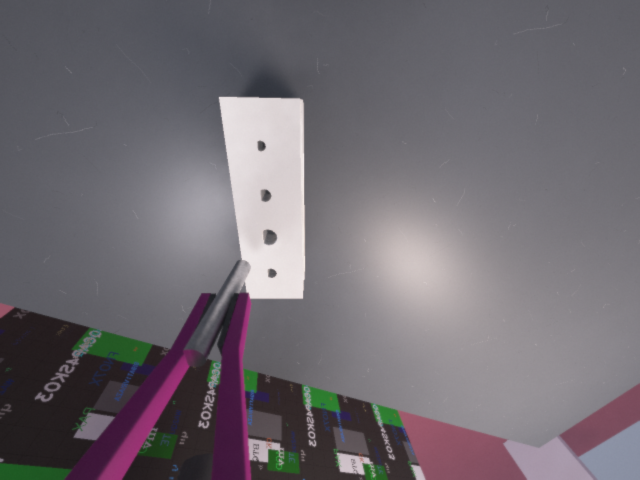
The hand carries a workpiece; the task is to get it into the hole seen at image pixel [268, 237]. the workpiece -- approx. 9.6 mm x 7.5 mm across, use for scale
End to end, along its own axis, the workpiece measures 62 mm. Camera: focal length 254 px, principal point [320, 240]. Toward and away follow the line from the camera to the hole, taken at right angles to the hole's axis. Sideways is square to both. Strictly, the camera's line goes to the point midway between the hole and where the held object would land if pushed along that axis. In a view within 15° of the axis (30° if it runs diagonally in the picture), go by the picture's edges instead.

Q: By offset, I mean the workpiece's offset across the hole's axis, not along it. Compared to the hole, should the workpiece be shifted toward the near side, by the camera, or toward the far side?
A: Toward the near side, 15.3 mm.
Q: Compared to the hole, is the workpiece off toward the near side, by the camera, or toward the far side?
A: Toward the far side, 15.3 mm.
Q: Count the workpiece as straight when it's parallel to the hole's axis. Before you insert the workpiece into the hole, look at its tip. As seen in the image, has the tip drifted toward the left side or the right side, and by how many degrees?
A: The right side, 3 degrees
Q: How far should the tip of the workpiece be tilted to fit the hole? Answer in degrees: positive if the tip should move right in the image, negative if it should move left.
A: -3°
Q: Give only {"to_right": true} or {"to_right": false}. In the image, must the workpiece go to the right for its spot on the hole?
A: {"to_right": true}
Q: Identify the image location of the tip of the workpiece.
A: [242, 266]
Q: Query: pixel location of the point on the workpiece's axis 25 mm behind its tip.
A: [227, 294]
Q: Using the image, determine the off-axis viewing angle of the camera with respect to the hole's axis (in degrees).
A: 28
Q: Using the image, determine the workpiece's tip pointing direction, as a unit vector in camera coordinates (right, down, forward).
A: [0.03, -0.45, 0.89]
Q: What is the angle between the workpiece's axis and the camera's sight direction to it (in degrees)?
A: 37
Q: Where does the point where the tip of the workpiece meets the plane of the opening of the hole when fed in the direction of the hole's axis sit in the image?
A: [249, 252]
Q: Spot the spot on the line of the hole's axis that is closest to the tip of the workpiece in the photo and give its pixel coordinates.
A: [263, 250]
